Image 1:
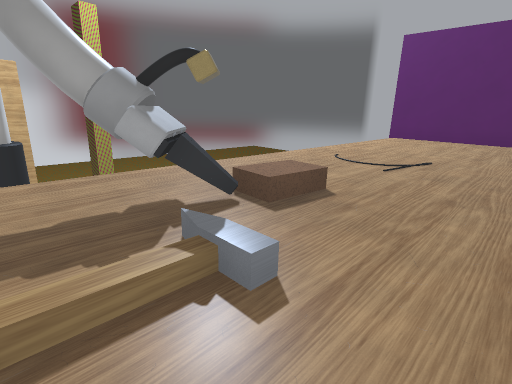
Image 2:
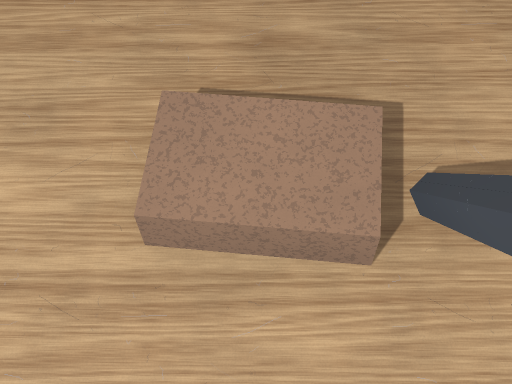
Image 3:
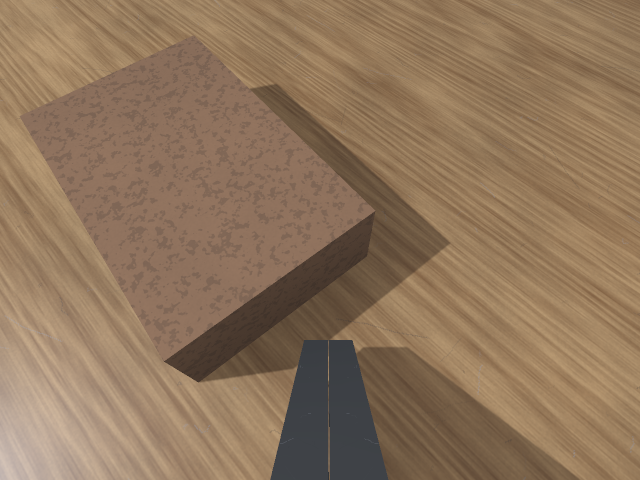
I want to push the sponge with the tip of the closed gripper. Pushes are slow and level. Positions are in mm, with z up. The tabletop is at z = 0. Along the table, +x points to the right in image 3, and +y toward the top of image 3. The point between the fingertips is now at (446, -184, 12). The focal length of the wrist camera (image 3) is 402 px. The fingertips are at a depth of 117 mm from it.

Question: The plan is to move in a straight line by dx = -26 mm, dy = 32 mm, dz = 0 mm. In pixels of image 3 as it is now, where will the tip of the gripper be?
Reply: (247, 260)

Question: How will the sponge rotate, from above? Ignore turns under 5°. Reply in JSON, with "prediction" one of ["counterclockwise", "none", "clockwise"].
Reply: {"prediction": "none"}
